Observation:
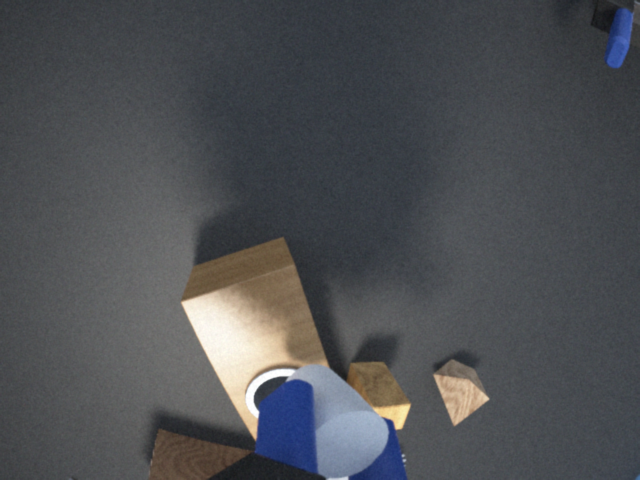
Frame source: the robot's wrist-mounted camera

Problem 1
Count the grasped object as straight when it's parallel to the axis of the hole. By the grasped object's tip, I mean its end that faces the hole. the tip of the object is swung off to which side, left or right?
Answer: left
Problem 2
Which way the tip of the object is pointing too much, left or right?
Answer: It points too much to the left.
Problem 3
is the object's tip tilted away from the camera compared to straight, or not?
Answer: yes
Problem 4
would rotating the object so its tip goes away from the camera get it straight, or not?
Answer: no
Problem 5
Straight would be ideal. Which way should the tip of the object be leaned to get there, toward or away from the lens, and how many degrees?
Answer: Toward the lens, 6°
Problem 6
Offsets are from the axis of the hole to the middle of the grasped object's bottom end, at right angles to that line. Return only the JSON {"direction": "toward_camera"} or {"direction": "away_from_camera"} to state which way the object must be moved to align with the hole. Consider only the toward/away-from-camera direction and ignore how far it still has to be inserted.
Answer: {"direction": "away_from_camera"}
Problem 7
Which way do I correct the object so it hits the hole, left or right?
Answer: left
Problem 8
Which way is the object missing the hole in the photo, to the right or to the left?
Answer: It's missing it to the right.
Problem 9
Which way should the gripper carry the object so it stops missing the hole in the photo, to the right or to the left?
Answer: It should carry it to the left.
